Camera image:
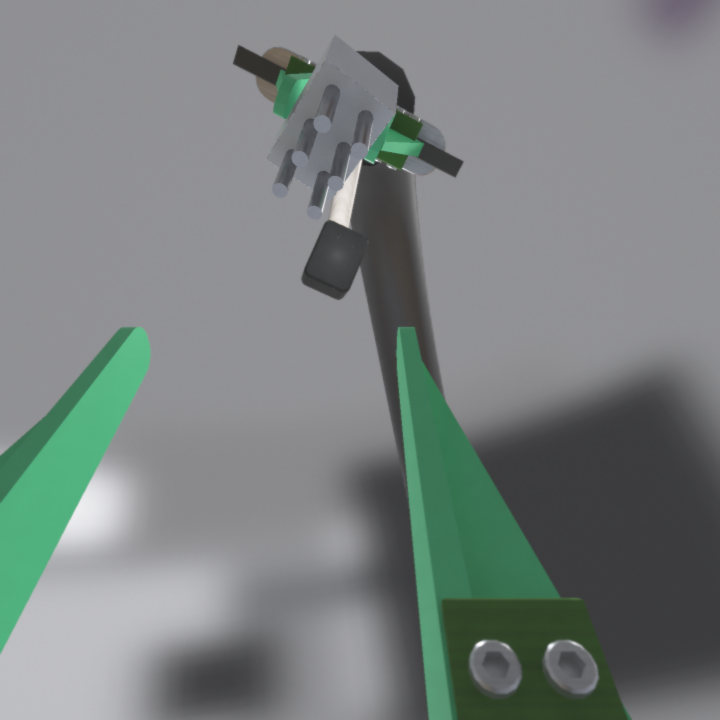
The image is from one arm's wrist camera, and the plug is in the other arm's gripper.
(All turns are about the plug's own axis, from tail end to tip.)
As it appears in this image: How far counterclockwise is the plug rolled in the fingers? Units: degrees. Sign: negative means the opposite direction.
-13

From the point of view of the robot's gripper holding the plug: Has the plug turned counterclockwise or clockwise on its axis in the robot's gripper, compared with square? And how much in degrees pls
13° counterclockwise

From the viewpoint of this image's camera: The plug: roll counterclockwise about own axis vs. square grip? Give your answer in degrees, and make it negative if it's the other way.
-13
